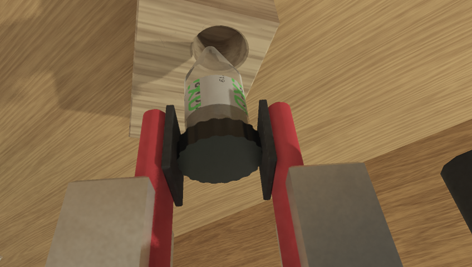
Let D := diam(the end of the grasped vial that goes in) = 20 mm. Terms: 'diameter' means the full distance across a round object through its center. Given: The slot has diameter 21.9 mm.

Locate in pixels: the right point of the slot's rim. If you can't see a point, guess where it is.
(246, 50)
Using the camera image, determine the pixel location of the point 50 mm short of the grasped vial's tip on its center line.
(220, 160)
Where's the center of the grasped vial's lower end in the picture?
(210, 51)
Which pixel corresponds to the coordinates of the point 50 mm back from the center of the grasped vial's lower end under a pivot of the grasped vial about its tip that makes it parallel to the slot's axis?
(214, 161)
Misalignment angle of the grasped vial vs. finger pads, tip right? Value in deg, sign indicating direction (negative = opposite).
-2
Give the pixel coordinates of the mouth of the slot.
(219, 51)
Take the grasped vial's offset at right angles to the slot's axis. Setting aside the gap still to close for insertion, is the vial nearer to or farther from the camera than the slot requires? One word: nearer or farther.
nearer
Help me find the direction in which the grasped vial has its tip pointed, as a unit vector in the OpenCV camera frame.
[-0.11, -0.79, 0.60]
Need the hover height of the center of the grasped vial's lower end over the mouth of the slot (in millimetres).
4 mm
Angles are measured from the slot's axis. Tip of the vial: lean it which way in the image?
Right
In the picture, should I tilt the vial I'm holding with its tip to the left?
No
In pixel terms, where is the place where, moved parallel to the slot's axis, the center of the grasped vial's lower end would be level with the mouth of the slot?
(209, 44)
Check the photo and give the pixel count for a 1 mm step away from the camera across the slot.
2.1
